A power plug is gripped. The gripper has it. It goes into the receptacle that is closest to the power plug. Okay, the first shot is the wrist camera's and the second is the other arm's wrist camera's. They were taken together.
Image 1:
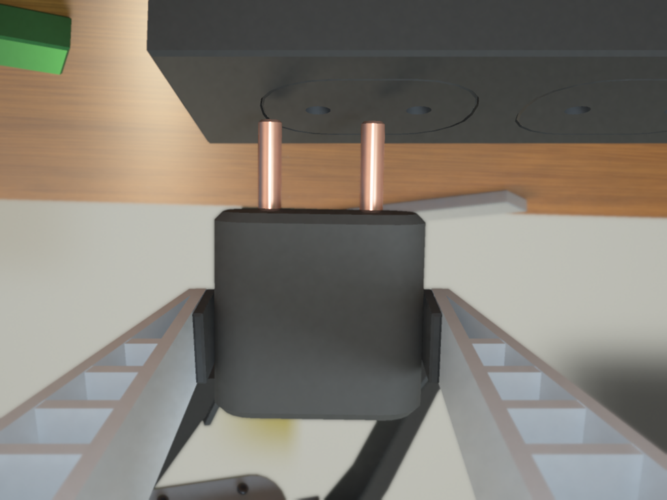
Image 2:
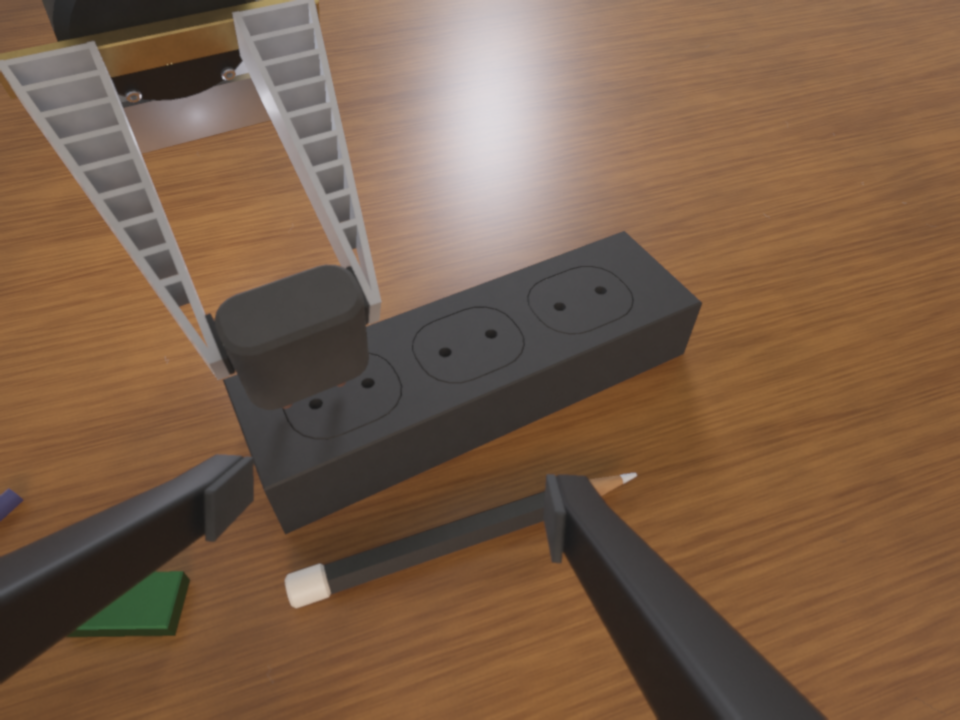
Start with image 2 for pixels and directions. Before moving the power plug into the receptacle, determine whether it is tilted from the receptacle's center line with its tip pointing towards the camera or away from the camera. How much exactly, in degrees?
13° away

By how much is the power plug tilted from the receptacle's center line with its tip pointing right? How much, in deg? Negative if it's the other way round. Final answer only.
-1

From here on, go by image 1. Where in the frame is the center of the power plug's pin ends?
(321, 120)

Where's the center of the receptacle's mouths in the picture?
(368, 110)

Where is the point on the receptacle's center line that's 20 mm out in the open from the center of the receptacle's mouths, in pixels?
(369, 214)

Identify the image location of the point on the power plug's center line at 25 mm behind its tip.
(319, 255)

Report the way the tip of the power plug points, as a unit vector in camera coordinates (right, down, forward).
[0.02, -0.99, -0.11]

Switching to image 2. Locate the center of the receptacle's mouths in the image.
(342, 393)

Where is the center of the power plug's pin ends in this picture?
(313, 392)

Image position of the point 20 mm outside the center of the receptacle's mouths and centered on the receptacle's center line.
(332, 355)

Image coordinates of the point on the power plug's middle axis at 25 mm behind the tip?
(303, 356)

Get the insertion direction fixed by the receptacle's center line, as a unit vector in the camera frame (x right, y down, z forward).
[0.01, 0.65, 0.76]

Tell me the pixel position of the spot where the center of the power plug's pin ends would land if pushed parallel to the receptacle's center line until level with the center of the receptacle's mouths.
(315, 397)

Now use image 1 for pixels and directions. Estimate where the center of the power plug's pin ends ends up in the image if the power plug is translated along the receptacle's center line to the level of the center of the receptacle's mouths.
(321, 105)
